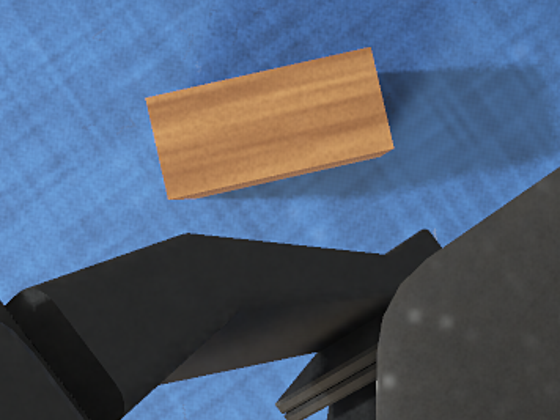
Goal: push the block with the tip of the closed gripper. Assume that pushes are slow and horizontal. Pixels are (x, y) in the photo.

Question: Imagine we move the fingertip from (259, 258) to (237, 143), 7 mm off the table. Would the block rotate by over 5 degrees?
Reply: Yes
